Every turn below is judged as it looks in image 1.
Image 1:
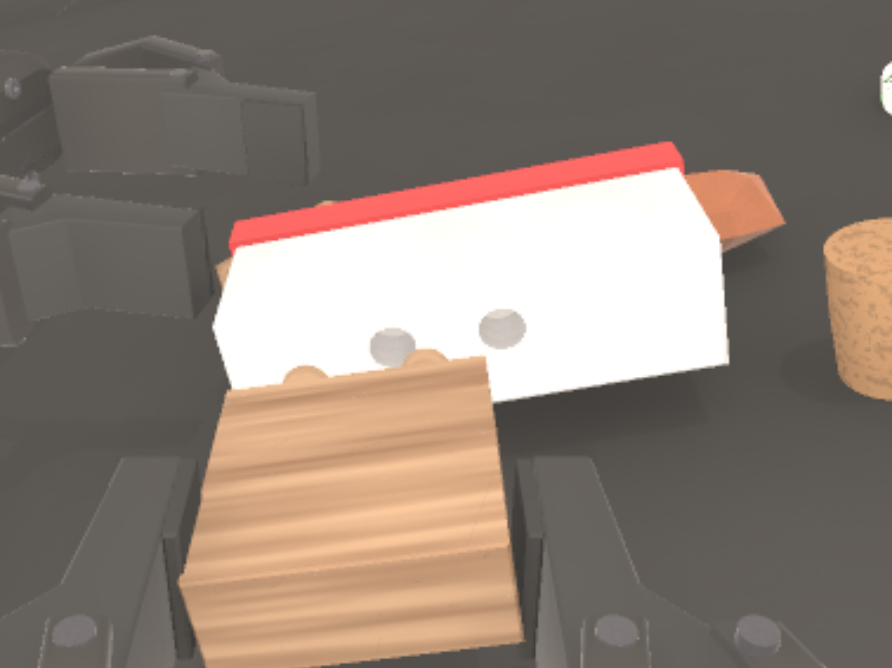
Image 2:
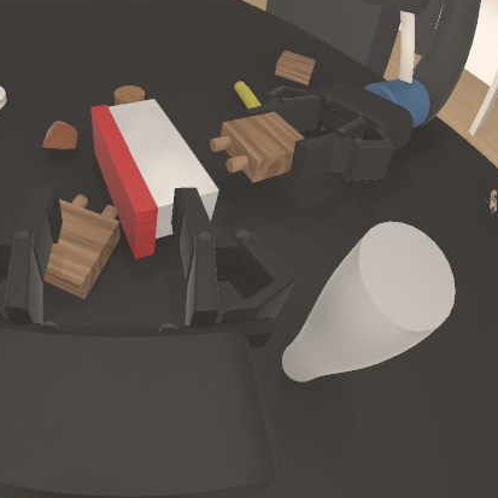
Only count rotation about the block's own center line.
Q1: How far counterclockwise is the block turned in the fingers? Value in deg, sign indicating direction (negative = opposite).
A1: 9
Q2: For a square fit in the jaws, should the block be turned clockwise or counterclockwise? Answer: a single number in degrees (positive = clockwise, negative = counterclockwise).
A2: 9
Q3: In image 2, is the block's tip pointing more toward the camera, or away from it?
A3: toward
